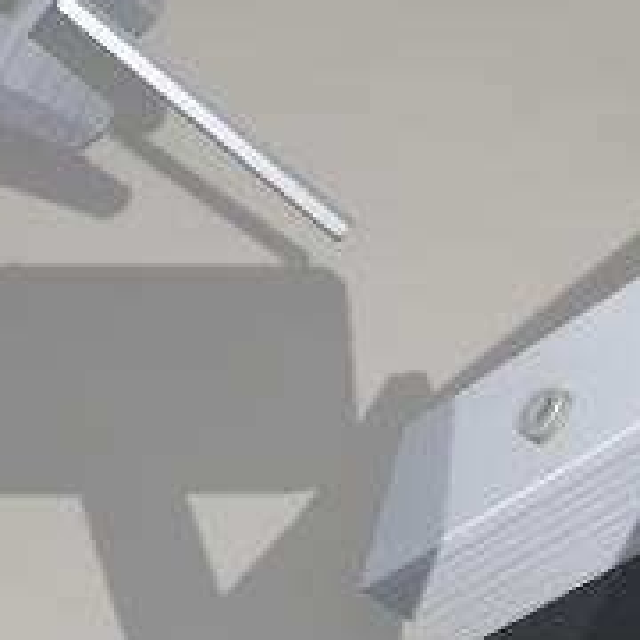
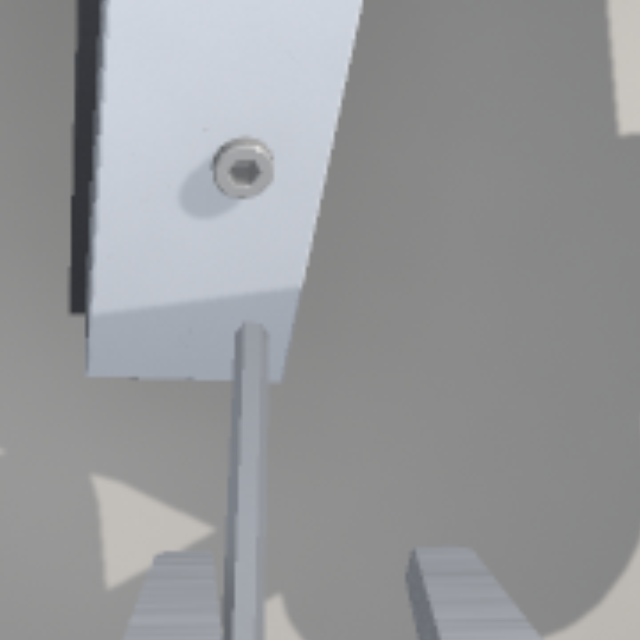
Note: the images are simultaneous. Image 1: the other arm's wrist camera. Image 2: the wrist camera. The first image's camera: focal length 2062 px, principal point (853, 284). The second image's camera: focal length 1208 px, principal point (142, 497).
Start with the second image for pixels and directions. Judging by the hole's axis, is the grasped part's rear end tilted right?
No
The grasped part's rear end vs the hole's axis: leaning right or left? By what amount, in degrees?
Left, 7 deg
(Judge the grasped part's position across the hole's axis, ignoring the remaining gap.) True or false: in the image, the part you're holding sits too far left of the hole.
True
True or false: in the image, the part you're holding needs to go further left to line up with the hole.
False
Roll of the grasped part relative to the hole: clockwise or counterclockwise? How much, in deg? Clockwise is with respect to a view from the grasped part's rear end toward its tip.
Unclear from this view: probably between 12 deg clockwise and 22 deg counterclockwise. A closer look or another angle would help.
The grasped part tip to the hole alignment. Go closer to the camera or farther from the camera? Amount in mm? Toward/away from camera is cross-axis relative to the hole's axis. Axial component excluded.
Farther, 4.4 mm
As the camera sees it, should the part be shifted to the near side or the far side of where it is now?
the far side
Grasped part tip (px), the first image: (346, 231)
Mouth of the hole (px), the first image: (539, 410)
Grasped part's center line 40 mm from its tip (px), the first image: (117, 43)
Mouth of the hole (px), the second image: (244, 173)
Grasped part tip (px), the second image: (251, 332)
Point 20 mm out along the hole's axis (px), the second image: (257, 255)
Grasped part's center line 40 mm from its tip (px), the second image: (244, 594)
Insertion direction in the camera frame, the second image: [-0.04, -0.73, 0.68]
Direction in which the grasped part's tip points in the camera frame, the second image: [0.08, -0.74, 0.67]
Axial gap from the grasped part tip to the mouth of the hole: 40.9 mm
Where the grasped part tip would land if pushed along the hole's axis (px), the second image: (224, 150)
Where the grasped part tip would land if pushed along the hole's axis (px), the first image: (559, 384)
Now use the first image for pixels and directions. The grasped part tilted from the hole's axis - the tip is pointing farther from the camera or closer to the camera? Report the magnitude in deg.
Closer, 6 deg
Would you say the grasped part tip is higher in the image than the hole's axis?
Yes
